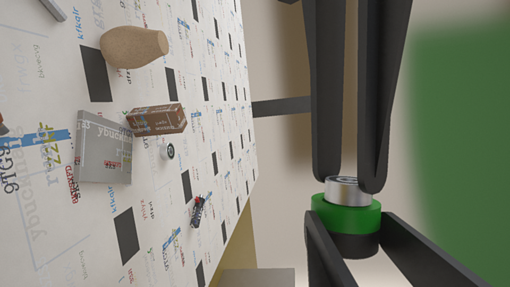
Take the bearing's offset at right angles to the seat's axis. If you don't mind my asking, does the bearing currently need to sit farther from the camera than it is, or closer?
farther
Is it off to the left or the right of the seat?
right
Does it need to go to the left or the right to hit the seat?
left
